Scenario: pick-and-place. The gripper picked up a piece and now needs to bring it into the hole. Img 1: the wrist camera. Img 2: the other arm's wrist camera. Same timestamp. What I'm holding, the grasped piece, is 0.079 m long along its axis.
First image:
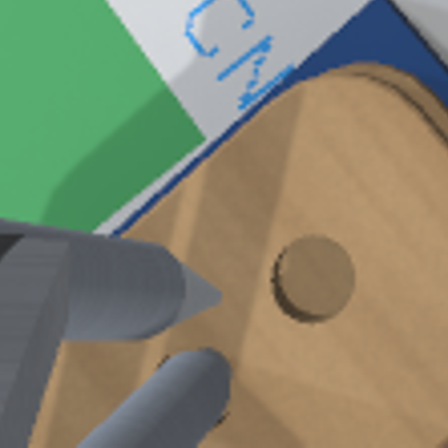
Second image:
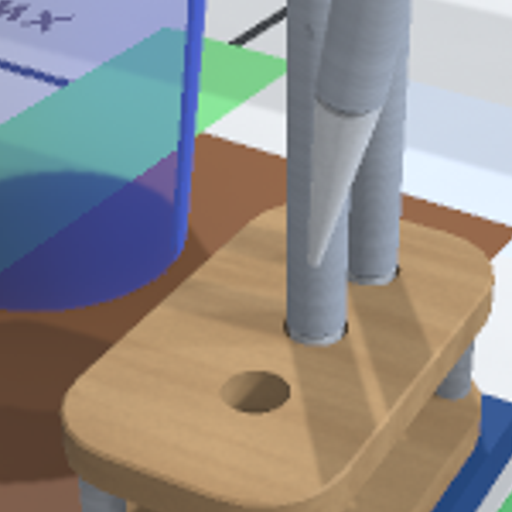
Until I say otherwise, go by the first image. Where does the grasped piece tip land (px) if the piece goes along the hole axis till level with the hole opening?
(245, 270)
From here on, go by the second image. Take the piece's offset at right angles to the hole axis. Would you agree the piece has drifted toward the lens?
No
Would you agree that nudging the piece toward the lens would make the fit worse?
No
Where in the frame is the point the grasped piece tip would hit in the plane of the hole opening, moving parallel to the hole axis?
(312, 384)
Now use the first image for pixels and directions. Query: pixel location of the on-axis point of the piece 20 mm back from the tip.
(145, 291)
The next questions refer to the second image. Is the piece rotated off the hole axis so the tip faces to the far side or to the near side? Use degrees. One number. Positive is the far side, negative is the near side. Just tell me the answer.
7
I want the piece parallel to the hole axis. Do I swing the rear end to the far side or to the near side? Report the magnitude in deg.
far side, 7°
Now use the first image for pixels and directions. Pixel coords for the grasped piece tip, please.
(215, 297)
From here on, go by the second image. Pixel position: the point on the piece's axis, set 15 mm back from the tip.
(339, 145)
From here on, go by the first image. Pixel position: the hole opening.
(313, 279)
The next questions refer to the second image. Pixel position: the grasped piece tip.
(313, 262)
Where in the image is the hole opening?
(255, 391)
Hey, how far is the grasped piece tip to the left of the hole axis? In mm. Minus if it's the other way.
-6.3
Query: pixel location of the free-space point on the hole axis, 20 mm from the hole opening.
(253, 235)
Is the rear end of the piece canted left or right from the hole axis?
right
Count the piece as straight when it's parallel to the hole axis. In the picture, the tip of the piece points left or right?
left
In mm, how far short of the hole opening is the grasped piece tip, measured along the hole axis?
15.9 mm
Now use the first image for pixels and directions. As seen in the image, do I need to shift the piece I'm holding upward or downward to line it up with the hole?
downward
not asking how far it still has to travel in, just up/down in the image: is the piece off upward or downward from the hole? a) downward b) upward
b
